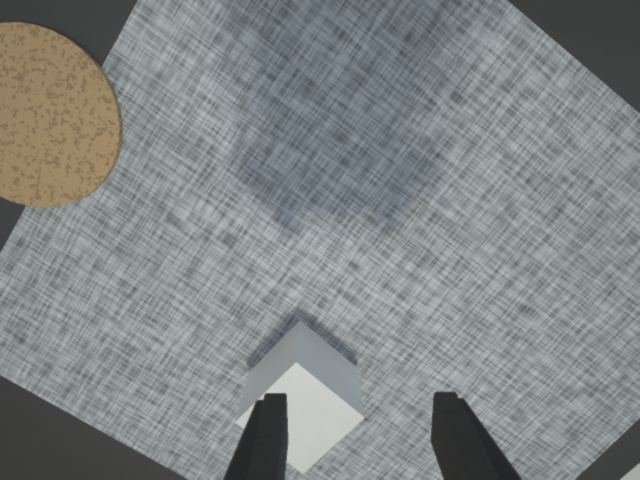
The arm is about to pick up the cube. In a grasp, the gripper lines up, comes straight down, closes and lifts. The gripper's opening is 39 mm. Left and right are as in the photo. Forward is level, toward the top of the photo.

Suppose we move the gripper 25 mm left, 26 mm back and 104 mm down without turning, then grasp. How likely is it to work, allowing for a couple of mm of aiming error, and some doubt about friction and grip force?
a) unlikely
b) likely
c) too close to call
a

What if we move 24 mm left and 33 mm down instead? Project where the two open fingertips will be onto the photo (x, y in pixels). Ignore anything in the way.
(225, 355) and (338, 354)

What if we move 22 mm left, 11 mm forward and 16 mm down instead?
(216, 351) and (346, 350)
